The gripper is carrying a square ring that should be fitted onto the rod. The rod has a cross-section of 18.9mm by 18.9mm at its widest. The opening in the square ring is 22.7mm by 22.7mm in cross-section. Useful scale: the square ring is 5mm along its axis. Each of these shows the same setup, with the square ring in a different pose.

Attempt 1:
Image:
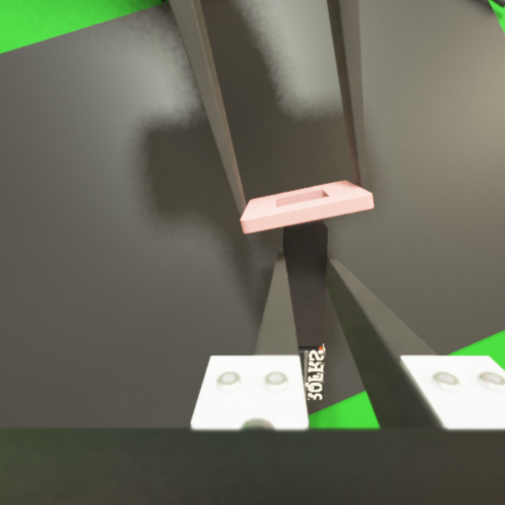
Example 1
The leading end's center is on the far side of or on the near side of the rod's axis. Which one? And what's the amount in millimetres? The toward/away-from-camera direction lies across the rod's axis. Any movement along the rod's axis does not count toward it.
near side, 2.6 mm
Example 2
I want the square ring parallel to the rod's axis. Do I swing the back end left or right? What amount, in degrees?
right, 12 degrees
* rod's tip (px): (304, 219)
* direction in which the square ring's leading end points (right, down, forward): [0.20, 0.95, 0.25]
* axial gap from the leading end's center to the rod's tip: 5.5 mm

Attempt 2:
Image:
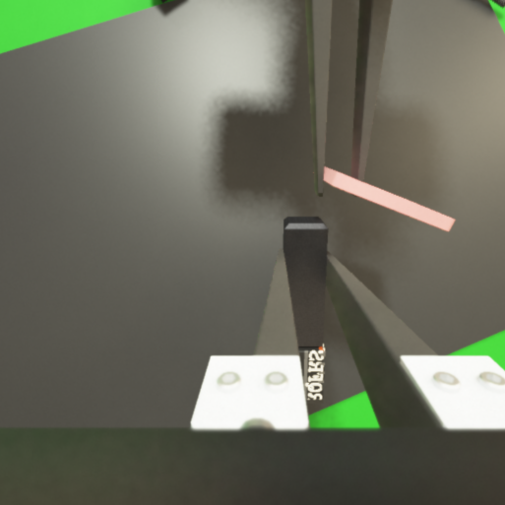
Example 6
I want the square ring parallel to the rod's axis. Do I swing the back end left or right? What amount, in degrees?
left, 21 degrees
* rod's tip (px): (304, 219)
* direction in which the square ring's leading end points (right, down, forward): [-0.36, 0.90, 0.25]
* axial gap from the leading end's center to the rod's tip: 9.9 mm

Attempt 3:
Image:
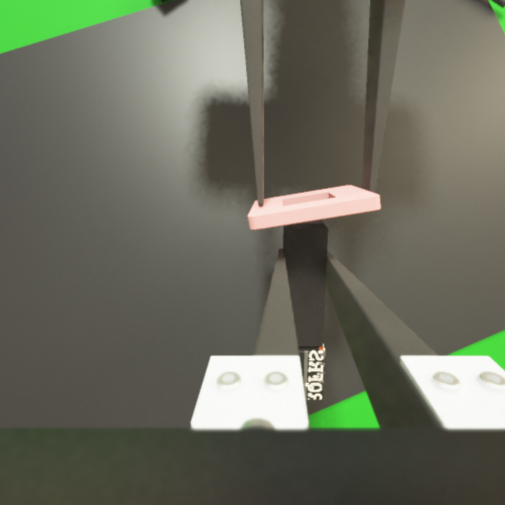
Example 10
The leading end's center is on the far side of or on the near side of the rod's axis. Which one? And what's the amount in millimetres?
near side, 1.5 mm
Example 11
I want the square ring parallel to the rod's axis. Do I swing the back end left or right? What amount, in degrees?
right, 10 degrees
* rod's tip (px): (304, 219)
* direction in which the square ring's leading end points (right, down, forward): [0.16, 0.96, 0.22]
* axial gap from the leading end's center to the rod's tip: 4.9 mm
